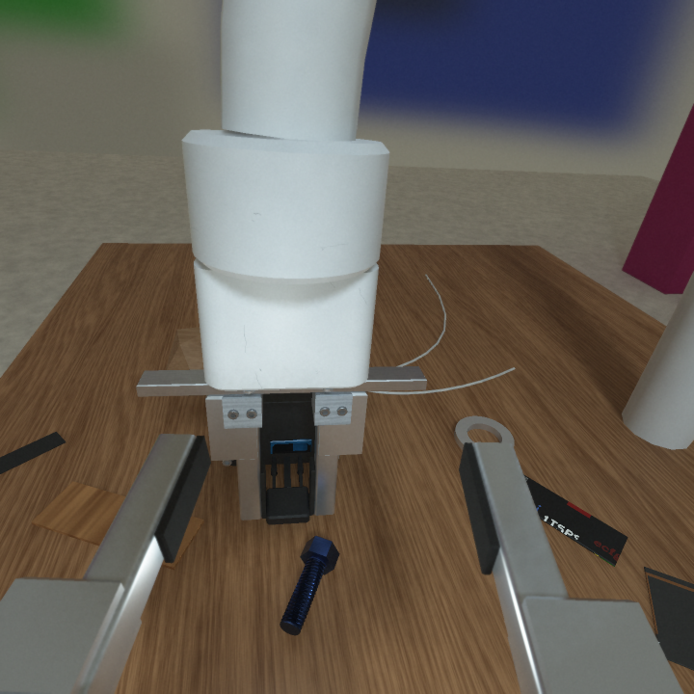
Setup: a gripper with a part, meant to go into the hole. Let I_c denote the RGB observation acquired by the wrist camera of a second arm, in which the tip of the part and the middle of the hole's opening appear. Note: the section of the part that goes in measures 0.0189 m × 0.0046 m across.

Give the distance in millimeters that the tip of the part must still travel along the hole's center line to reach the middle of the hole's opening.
3.9 mm
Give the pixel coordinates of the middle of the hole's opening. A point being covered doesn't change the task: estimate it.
(291, 447)
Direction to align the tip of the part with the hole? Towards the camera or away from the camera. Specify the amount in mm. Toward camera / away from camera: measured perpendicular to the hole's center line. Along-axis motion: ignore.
4.8 mm towards
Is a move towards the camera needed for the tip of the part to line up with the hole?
yes
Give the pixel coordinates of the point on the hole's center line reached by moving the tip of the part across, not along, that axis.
(291, 452)
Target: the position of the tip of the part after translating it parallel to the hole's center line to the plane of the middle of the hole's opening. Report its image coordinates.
(286, 453)
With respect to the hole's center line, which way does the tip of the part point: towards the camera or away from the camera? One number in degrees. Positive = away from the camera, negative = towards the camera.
-7
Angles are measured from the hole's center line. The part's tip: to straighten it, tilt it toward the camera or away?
Away, by 7°.
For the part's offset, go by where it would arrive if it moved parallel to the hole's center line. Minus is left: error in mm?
-2.7 mm
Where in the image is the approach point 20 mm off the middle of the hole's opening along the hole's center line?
(292, 473)
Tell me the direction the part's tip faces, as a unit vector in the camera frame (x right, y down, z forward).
[-0.12, -0.63, 0.76]
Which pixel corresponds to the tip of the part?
(286, 458)
